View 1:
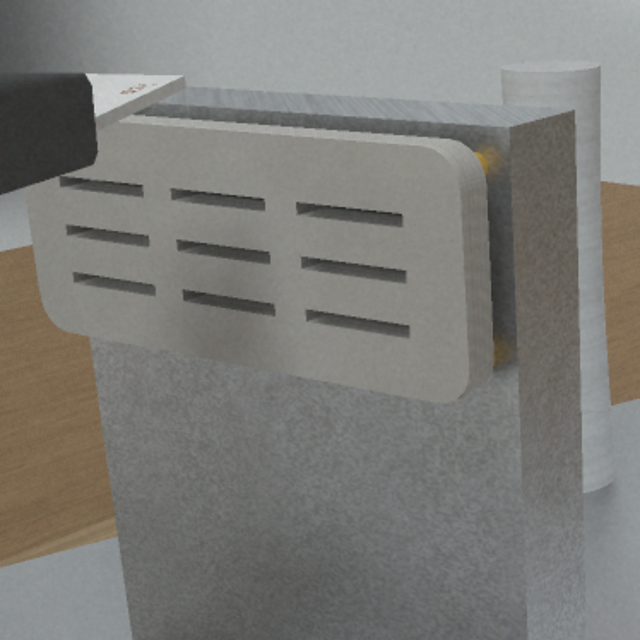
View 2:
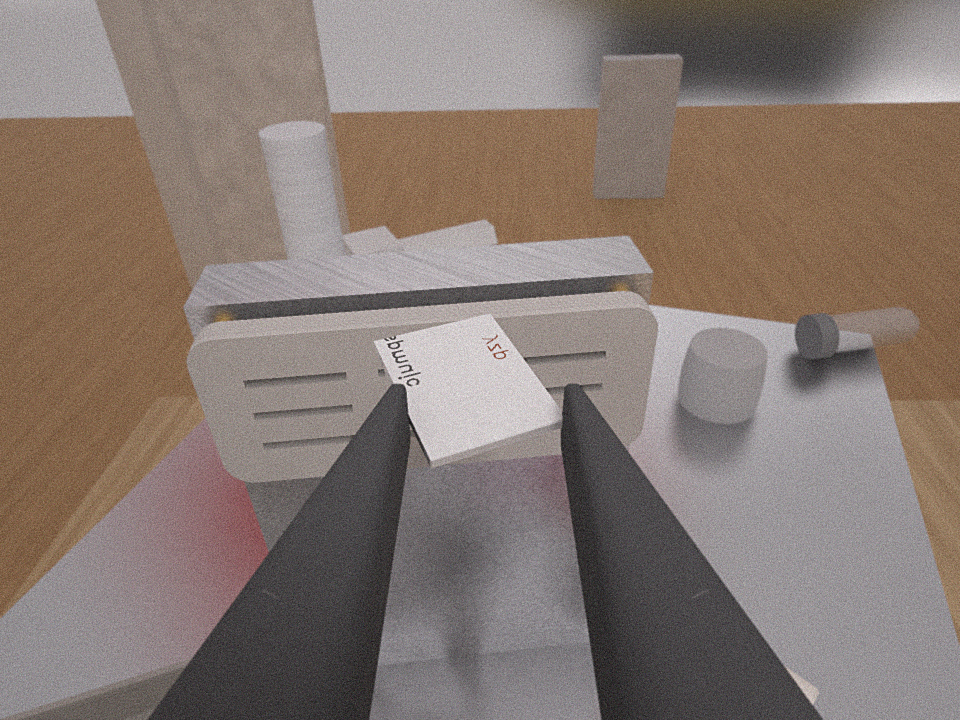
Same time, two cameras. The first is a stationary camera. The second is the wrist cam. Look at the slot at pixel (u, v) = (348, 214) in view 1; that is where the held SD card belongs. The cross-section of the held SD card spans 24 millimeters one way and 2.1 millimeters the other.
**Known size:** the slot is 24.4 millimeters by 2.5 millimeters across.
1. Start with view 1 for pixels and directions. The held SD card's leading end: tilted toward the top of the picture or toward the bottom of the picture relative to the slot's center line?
up
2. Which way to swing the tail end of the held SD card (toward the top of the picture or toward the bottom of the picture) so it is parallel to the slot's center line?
up
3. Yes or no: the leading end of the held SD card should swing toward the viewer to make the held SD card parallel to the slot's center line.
yes
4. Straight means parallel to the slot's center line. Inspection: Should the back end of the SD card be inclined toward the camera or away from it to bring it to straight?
The back end should be inclined 16° away from the camera.
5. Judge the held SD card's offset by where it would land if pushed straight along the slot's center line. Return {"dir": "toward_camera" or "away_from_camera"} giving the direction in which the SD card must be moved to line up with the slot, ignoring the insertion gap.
{"dir": "toward_camera"}
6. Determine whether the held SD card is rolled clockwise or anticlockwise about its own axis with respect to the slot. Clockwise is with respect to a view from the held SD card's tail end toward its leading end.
clockwise
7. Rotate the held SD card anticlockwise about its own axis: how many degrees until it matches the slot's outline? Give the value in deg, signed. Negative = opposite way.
2
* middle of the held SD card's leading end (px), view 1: [122, 80]
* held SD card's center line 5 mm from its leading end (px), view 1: [107, 86]
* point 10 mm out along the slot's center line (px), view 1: [311, 225]
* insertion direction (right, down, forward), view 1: [0.53, -0.30, 0.79]
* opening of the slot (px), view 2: [557, 358]
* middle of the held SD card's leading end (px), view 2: [433, 330]
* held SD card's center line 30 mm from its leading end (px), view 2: [496, 434]
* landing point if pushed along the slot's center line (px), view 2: [429, 278]
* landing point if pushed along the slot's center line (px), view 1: [211, 66]
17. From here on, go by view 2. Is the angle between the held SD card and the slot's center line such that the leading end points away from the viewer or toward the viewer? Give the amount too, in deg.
toward, 8 deg
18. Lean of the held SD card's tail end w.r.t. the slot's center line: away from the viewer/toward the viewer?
away
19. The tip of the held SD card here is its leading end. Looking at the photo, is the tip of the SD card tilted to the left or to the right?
To the left.
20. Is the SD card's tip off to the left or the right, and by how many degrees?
The left, 16°
